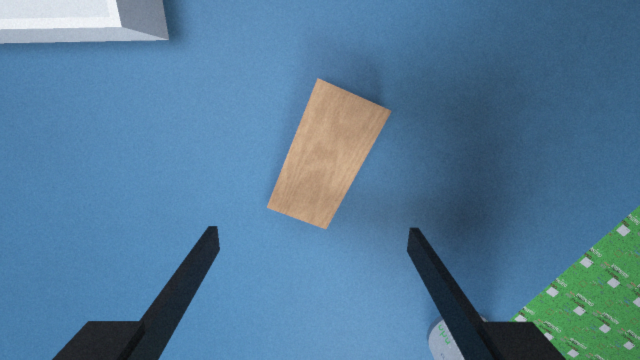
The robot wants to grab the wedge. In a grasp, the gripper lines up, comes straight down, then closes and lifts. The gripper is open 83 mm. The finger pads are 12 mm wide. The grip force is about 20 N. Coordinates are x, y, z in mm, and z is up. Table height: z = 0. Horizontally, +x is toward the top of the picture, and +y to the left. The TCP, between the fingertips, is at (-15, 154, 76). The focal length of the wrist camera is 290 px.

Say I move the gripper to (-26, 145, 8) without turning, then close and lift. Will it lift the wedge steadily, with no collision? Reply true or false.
false

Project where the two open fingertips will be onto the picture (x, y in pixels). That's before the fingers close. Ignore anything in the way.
(265, 199) and (388, 200)

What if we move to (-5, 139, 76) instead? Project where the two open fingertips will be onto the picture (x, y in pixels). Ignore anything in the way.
(251, 216) and (444, 217)

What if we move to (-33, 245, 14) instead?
(112, 213) and (239, 214)

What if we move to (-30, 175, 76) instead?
(175, 266) and (358, 267)

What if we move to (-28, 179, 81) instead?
(160, 270) and (350, 271)
